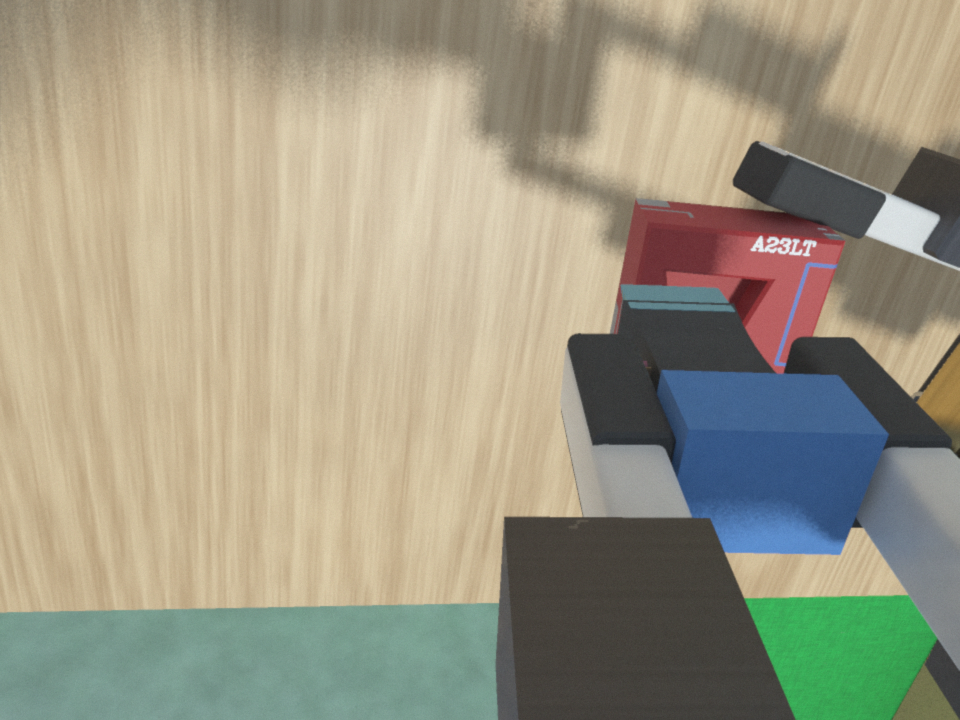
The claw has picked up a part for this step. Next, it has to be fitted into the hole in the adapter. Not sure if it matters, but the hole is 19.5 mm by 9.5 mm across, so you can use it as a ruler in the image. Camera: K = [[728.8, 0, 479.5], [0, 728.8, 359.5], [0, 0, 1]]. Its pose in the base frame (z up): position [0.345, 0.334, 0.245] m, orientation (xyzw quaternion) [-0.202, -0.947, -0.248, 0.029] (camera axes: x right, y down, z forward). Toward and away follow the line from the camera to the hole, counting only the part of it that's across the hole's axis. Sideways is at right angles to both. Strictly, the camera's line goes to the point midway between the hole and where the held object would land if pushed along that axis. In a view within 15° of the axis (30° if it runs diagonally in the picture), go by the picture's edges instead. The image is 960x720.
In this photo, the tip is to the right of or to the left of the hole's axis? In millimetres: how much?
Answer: Left, 7.9 mm

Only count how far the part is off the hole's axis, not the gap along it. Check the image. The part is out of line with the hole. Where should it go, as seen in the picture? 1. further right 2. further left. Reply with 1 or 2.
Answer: 1

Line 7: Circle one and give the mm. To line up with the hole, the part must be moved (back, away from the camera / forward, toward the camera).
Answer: Back, away from the camera, 9.4 mm

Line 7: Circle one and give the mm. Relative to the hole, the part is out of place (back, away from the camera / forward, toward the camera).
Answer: Forward, toward the camera, 9.4 mm

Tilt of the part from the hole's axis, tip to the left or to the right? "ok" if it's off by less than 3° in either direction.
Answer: ok

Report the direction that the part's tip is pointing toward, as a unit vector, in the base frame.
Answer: [-0.14, 0.01, -0.99]

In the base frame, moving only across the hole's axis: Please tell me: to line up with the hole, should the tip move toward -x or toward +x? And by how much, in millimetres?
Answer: -x, 9.1 mm

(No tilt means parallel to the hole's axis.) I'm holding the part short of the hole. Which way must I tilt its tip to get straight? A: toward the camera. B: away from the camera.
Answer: B

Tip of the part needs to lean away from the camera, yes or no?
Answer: Yes

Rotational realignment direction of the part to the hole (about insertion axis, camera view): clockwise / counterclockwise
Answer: clockwise

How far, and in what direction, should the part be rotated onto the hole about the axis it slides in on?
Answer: 2.2 degrees clockwise

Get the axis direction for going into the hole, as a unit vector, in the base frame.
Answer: [-0.19, 0.05, -0.98]

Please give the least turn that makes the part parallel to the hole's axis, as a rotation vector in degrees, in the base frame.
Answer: [2, 3, 0]

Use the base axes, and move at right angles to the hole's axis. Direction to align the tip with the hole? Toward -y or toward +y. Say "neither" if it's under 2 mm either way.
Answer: +y
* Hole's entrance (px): [712, 300]
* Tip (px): [664, 305]
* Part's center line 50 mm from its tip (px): [766, 490]
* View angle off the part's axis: 29.8°
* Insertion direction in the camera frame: [0.04, -0.48, 0.87]
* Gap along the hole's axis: 11.2 mm
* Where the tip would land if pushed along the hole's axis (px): [653, 280]
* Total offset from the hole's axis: 12.2 mm
